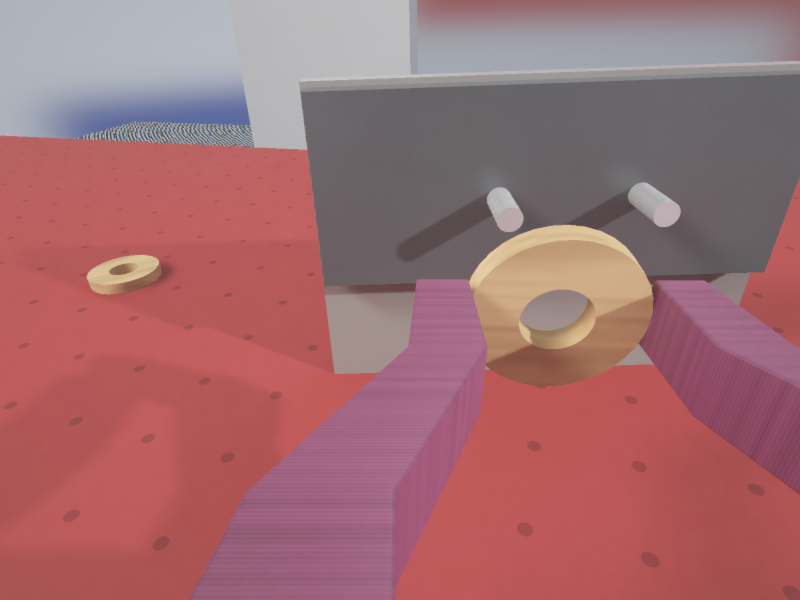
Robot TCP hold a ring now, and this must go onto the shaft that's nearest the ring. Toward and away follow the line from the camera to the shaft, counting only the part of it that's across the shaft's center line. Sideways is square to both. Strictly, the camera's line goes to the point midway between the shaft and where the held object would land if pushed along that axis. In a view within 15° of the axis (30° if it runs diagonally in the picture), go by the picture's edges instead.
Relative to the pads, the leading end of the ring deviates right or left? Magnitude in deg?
3° right
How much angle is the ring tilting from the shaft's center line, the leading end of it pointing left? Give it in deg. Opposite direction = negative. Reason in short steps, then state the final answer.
Leading end at (551, 302)
10 mm back along its center line: (562, 335)
If it were straight, that would be at (566, 331)
The difference has a component of 5.5 px left
At about 5.83 px/mm, that's 5.5 / 5.83 = 0.9 mm
Its tail end leans asin(0.9 / 10) = 5° that way, so its leading end points right
So: -5
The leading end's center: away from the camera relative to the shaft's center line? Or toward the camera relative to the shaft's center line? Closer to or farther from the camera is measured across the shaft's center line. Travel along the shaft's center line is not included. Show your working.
Leading end at (551, 302), shaft at (510, 219)
Gap along the axis ≈ 40.5 mm
Pushed straight on, it lands at (509, 224)
Its miss has a component of 4.1 px away from the camera
Scale that way ≈ 3.46 px/mm
Offset = 4.1 / 3.46 = 1.2 mm
So: Away
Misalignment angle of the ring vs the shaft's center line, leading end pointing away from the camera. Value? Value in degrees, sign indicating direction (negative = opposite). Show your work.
If it were straight, the ring would be seen about 35° from end-on
It's seen about 37° from end-on
Its tail end leans 37 - 35 = 2° away from the camera, so its leading end points toward the camera
So: -2
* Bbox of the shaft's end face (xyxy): [496, 207, 523, 232]
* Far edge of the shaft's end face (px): (515, 230)
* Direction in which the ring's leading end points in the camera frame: [0.05, -0.57, 0.82]
